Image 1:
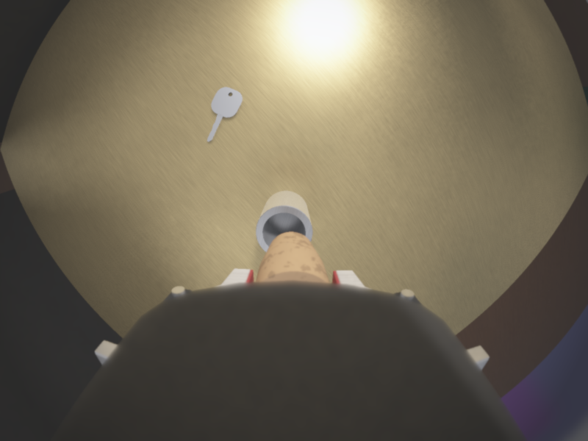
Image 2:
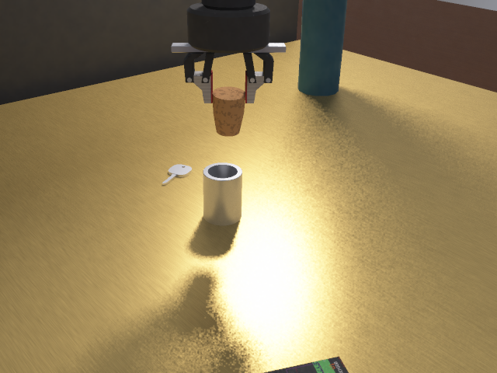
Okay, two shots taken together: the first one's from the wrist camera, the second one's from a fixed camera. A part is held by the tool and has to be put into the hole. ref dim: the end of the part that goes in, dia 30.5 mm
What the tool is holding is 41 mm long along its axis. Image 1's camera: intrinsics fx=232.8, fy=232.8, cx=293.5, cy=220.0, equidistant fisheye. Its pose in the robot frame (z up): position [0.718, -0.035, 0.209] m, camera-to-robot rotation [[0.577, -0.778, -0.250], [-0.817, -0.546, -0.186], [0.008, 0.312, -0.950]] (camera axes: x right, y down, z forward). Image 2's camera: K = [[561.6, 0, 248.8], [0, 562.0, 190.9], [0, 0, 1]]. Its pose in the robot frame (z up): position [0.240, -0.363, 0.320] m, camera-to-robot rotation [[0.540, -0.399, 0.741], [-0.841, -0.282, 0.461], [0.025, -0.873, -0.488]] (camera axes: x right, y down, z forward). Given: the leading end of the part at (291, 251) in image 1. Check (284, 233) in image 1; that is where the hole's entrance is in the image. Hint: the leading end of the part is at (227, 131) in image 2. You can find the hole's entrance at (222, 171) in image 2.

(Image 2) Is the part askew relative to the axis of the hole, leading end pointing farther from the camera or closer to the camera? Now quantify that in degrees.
Farther, 4 deg
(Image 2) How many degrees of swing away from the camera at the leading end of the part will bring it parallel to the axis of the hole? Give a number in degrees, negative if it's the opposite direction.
-4
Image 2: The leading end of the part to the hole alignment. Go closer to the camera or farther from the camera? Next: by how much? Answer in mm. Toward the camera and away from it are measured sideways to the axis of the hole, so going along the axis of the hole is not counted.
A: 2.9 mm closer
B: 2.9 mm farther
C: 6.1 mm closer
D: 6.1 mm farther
C
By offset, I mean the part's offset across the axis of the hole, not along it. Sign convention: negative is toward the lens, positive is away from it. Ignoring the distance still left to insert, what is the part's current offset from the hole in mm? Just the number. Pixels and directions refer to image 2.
6.1
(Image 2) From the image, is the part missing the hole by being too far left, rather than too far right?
No
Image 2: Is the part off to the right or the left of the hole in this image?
The right
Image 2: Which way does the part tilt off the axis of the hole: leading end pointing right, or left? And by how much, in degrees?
Left, 1 deg
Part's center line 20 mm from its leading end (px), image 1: (291, 273)
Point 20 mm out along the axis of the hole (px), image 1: (283, 244)
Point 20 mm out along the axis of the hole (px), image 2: (222, 153)
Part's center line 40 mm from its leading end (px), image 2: (229, 94)
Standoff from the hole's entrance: 42.6 mm
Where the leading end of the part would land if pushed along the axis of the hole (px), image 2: (227, 168)
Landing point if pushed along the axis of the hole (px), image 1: (291, 225)
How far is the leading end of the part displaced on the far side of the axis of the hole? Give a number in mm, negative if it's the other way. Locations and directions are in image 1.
-6.3
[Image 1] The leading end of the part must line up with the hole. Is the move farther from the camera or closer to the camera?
Farther
